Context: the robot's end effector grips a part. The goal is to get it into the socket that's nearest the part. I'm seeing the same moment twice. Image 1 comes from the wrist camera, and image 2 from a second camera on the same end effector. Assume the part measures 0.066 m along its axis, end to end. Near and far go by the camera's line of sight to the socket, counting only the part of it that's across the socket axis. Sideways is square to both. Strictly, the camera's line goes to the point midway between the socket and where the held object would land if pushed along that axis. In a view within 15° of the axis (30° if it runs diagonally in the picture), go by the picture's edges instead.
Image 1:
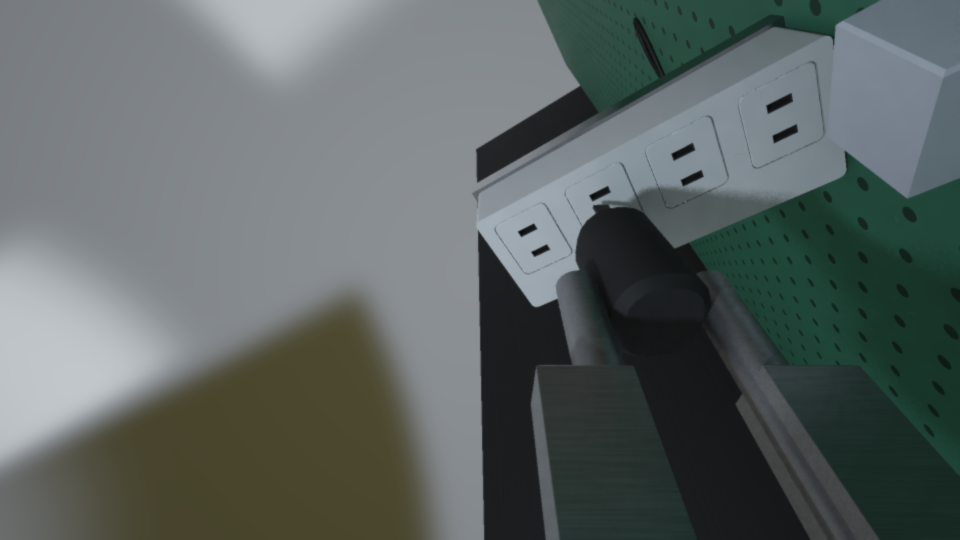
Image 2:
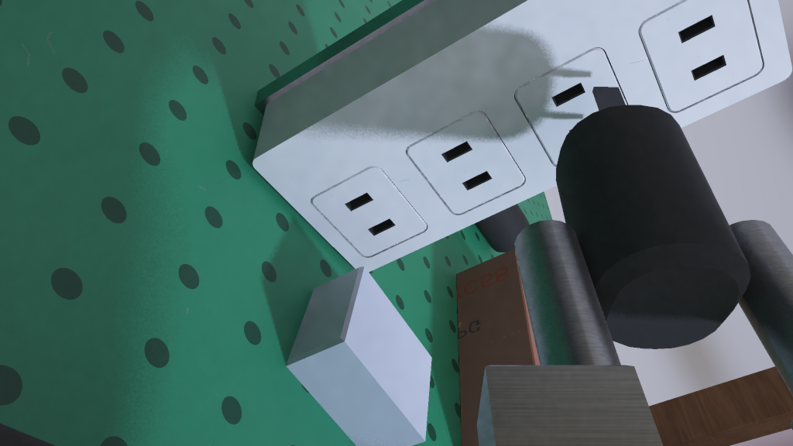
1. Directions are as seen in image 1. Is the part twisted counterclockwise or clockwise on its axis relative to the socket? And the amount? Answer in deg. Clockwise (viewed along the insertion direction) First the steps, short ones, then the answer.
Across its tip, its midline runs from (590, 220) to (605, 219)
Matched to the socket, that would run from (590, 223) to (604, 216)
So it's rolled about 32° clockwise
=> Clockwise, 32°
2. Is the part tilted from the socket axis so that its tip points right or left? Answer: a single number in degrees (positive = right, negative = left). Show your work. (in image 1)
Tip at (597, 219)
50 mm back along its center line: (641, 290)
If it were straight, that would be at (629, 296)
The difference has a component of 12.9 px right
At about 3.32 px/mm, that's 12.9 / 3.32 = 3.9 mm
Its back end leans asin(3.9 / 50) = 4° that way, so its tip points left
=> -4
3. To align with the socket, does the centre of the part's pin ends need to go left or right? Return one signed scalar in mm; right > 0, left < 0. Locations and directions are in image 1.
5.3
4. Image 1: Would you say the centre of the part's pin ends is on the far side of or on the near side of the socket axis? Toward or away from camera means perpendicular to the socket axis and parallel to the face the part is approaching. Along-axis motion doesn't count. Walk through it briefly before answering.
Image 1: tip at (597, 219), socket at (605, 205)
Image 2: tip at (599, 109), socket at (577, 111)
Let g be the gap along the axis, d the offset away from image 1's camera, and s the offset to the right in image 1
s ≈ -5.3 mm
In image 1 it looks 3.9 mm out along the axis: 0.51 g + 0.86 d + 0.02 s = 3.9
In image 2 it looks 1.9 mm out along the axis: 0.59 g - 0.8 d = 1.9
Solving: g = 5.3 mm, d = 1.5 mm
=> Far side
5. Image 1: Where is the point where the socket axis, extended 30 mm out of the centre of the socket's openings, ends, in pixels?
(624, 243)
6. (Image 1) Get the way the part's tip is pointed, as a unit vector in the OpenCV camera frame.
[-0.03, -0.55, 0.83]
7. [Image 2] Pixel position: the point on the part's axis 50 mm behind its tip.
(648, 248)
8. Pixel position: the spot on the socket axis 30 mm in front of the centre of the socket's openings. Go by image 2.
(608, 179)
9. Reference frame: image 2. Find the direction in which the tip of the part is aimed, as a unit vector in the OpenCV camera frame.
[0.03, -0.70, 0.71]
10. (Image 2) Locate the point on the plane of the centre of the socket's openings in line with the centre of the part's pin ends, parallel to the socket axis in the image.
(594, 98)
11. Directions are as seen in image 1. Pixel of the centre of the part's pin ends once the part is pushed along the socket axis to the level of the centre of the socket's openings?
(595, 213)
